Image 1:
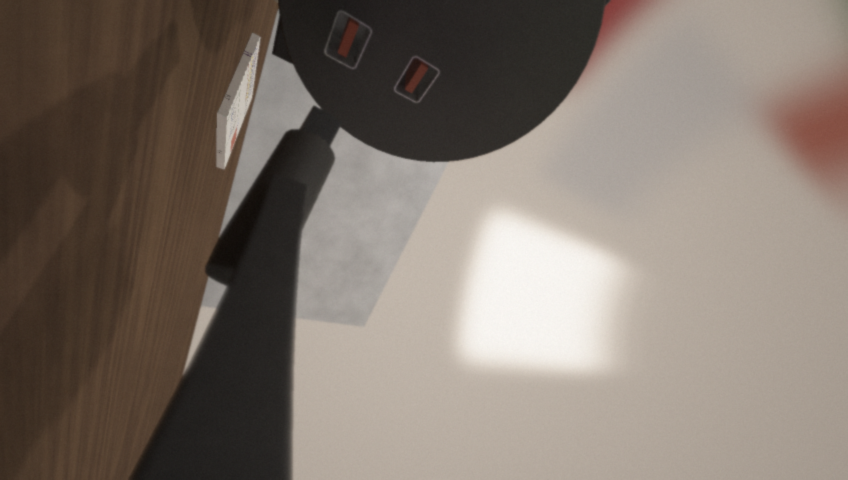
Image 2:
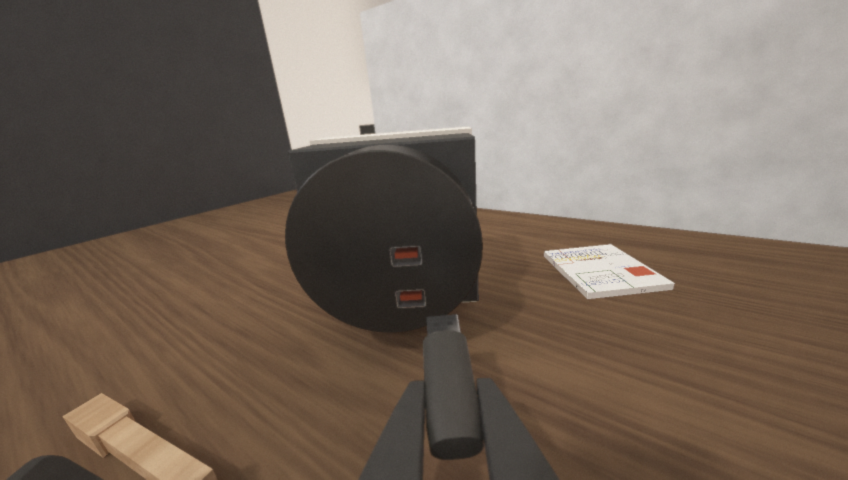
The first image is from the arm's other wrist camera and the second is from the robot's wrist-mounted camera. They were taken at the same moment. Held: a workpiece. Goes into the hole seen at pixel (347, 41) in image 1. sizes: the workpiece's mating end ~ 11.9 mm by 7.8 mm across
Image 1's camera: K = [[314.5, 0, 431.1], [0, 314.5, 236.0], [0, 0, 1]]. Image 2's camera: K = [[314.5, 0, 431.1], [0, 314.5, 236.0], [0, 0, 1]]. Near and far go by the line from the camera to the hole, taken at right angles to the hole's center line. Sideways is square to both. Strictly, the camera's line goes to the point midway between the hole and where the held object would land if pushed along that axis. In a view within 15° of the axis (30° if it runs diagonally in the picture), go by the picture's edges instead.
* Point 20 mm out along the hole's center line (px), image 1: (336, 91)
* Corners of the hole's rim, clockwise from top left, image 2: (395, 291), (423, 289), (425, 305), (397, 307)
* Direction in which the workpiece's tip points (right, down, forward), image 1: [0.18, -0.84, 0.52]
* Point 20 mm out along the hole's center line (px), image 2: (406, 327)
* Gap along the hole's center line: 18.7 mm
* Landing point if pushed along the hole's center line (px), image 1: (332, 82)
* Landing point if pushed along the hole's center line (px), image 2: (441, 296)
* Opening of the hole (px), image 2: (410, 298)
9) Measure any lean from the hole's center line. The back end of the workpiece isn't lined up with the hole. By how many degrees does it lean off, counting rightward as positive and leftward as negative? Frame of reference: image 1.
-11°
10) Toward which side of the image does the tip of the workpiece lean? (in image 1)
Right
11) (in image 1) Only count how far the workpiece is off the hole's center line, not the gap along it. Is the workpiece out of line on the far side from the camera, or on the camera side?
On the far side from the camera, 13.7 mm.
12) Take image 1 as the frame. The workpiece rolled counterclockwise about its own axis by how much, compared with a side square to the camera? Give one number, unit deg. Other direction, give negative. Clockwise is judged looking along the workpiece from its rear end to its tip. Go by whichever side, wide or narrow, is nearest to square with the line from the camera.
3
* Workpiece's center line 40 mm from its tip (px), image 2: (454, 429)
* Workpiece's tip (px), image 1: (322, 127)
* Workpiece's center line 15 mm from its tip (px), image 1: (299, 168)
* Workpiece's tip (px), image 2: (442, 322)
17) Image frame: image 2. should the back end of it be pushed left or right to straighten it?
left
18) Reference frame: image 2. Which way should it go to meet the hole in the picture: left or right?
Left
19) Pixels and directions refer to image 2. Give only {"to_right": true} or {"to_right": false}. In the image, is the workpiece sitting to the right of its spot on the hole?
{"to_right": true}
